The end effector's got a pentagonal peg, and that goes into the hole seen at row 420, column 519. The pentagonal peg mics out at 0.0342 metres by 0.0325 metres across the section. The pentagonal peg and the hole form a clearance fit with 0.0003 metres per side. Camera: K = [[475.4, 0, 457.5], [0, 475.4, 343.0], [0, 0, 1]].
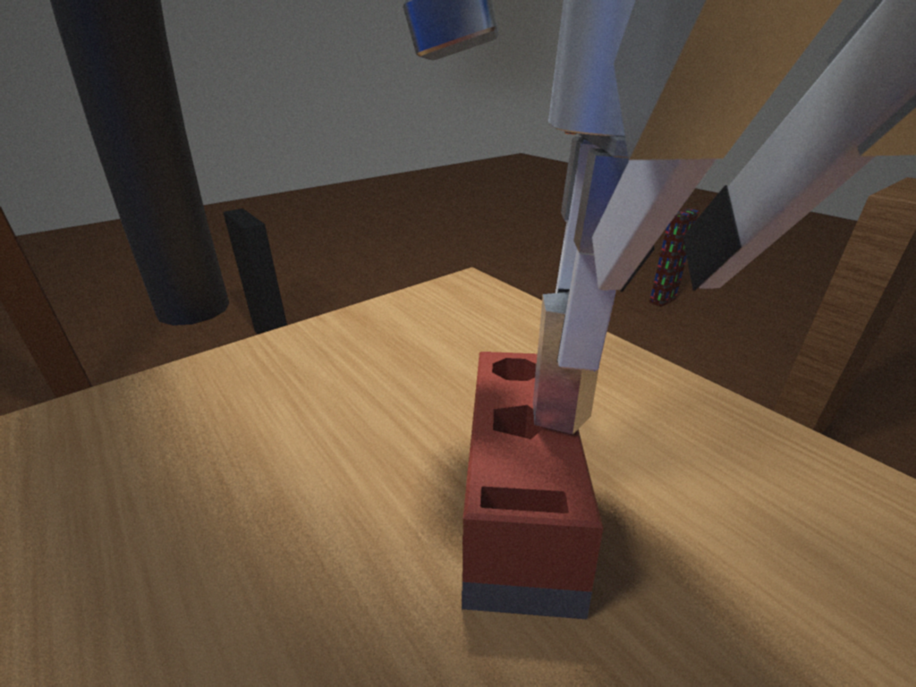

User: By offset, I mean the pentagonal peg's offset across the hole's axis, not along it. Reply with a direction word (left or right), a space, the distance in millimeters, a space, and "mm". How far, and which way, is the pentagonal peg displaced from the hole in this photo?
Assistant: right 22 mm
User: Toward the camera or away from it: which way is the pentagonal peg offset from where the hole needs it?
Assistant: Away
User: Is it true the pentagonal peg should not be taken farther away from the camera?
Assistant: Yes
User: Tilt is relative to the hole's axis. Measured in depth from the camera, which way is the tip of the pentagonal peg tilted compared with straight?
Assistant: Away from the camera
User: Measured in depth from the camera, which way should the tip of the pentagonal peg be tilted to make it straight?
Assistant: Toward the camera
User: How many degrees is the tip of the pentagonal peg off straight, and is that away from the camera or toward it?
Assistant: 2.9°, away from the camera
